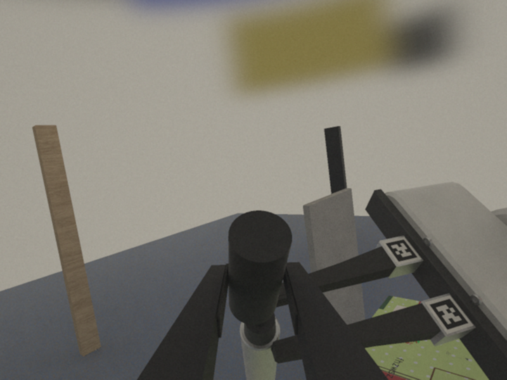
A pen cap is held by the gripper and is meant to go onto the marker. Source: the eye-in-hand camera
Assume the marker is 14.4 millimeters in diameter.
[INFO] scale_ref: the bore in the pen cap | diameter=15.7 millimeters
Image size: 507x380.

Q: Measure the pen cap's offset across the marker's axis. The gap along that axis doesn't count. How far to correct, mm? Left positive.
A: -3 mm
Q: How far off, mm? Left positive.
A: 3 mm
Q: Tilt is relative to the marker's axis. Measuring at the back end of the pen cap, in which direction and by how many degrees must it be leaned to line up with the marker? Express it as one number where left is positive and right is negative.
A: +4°
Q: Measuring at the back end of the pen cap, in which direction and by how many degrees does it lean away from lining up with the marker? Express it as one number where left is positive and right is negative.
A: -4°
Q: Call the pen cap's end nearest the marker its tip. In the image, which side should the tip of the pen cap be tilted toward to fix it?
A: Right
